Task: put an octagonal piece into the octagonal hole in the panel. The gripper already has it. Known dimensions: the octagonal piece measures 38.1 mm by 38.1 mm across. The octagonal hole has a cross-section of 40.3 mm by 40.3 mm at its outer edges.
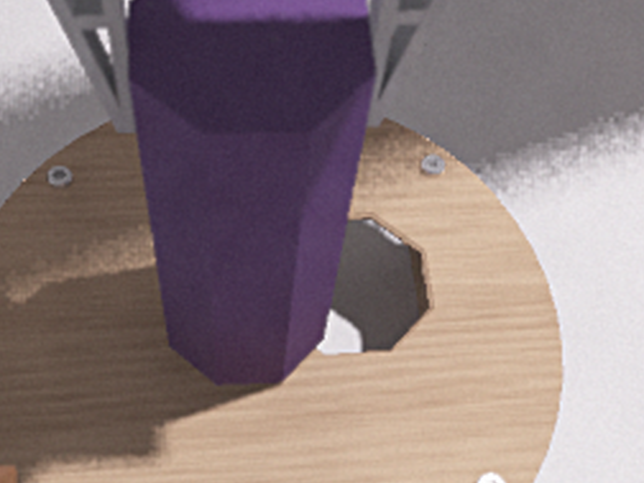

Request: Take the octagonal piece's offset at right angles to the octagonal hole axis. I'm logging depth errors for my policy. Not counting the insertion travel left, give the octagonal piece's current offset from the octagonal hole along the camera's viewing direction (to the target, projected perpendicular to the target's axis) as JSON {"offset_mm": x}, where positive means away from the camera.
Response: {"offset_mm": -14.6}
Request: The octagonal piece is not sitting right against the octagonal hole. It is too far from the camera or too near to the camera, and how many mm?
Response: Too near to the camera, by 14.6 mm.
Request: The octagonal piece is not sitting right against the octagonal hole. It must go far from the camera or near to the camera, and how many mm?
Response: Far from the camera, by 14.6 mm.
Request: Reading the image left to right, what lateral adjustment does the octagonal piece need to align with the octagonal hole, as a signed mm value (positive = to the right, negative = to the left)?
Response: +25.1 mm
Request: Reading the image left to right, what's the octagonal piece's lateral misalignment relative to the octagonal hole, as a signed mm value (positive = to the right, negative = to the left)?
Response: -25.1 mm
